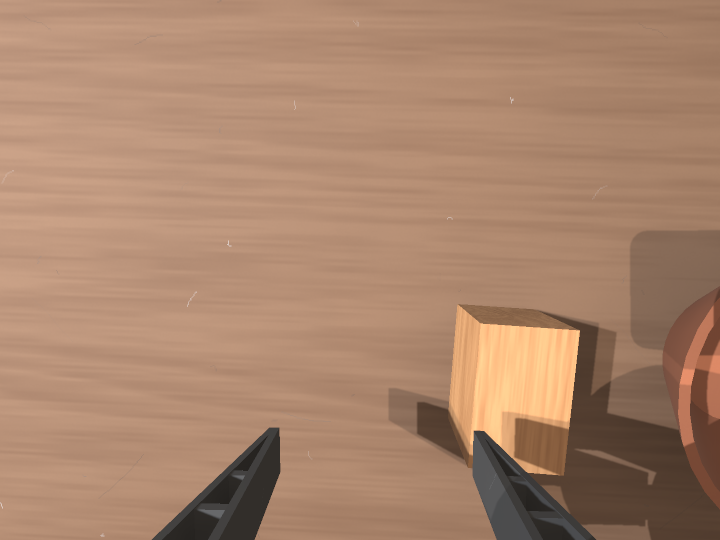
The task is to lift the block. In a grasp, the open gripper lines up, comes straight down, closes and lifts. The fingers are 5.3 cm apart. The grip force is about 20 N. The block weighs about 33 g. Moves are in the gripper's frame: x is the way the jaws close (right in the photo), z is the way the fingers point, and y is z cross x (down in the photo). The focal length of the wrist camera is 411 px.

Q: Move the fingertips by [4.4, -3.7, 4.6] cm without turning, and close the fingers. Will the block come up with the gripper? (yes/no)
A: no

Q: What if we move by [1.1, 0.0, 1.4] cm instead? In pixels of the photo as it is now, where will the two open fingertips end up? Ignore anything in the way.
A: [326, 426] and [498, 429]

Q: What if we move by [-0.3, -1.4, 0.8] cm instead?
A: [274, 391] and [456, 393]

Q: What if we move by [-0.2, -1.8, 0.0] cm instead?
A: [269, 387] and [465, 389]
